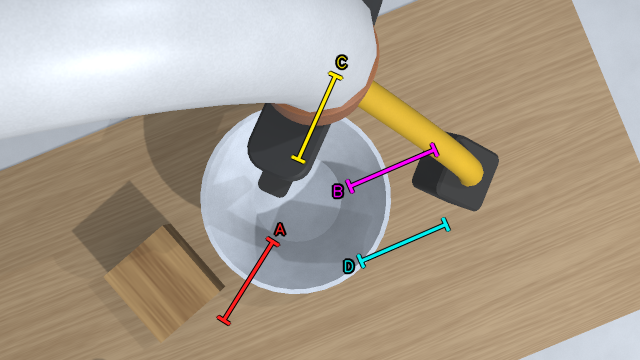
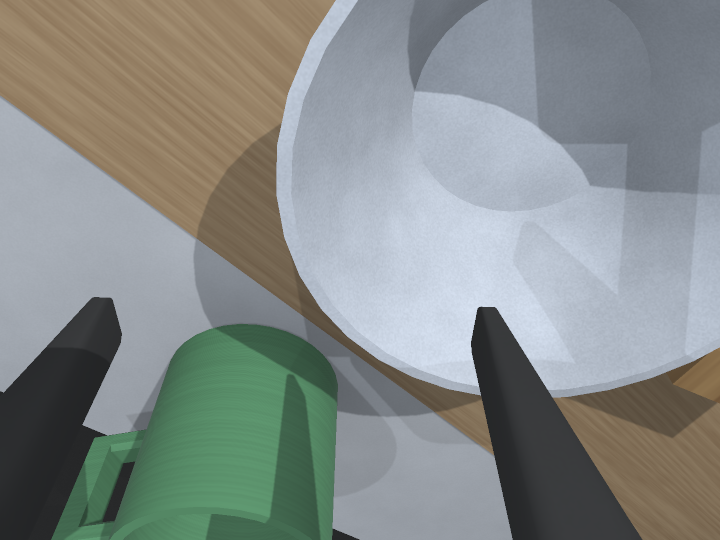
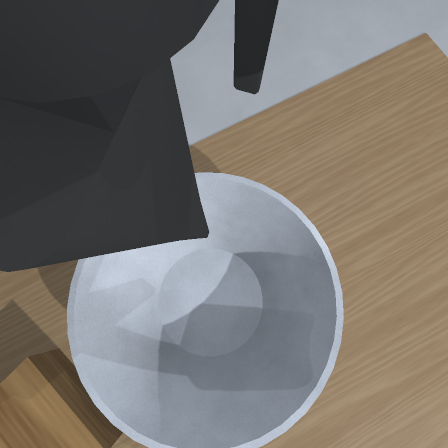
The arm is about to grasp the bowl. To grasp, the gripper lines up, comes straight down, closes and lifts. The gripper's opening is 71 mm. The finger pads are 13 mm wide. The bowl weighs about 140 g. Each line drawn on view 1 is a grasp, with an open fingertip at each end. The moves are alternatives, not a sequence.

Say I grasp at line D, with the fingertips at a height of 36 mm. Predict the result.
A finger hits the bowl on the way in.

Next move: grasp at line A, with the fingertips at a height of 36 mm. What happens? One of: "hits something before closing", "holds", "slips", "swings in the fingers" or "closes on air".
swings in the fingers
